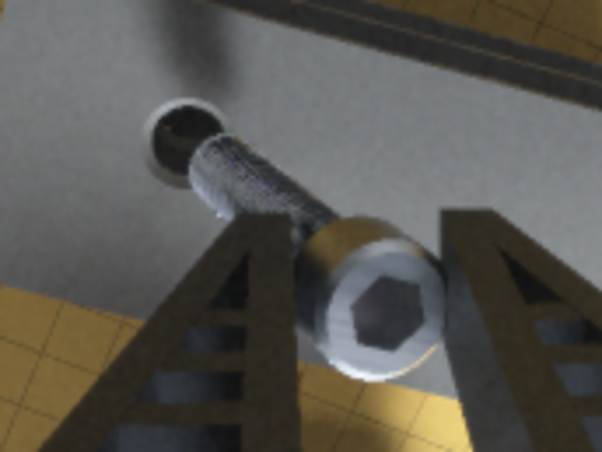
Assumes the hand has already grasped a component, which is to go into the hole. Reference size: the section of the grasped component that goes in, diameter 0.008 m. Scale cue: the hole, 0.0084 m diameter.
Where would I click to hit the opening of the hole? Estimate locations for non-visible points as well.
x=188, y=144
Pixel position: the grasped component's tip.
x=222, y=167
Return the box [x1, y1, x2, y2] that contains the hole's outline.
[150, 108, 225, 180]
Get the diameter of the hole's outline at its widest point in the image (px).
76
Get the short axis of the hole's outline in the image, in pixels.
72
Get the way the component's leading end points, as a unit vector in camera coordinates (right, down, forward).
[-0.33, -0.28, 0.90]
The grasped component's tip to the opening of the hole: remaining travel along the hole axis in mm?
5.0 mm
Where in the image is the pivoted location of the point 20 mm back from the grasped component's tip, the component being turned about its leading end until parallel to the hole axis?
x=218, y=229
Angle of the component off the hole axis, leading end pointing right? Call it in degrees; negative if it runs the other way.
-18
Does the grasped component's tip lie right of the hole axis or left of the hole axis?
Right
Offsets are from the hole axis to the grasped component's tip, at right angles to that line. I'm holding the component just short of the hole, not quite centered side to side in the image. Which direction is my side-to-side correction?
Leftward.
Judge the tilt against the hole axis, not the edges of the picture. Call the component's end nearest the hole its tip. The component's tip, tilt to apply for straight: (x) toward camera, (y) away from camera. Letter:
x
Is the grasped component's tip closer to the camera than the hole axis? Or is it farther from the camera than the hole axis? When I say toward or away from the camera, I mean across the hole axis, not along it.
Farther
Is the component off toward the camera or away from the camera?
away from the camera
